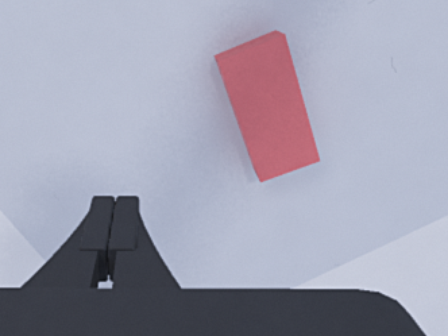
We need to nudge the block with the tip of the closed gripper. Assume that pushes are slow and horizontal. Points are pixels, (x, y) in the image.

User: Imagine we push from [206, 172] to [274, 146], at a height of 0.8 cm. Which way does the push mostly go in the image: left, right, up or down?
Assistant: right

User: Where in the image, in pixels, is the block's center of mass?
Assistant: [267, 108]

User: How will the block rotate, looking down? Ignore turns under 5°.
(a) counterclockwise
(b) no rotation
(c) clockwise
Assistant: a
